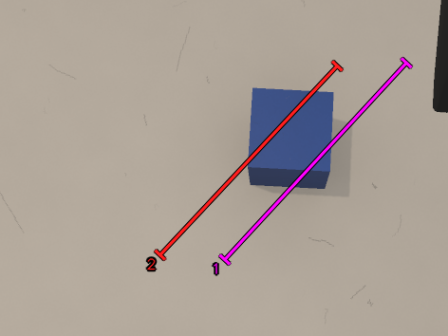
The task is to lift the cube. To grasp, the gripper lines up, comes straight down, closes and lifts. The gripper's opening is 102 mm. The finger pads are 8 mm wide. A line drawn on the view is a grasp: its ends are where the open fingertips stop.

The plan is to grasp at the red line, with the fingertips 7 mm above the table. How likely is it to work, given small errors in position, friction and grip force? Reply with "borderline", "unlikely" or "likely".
unlikely
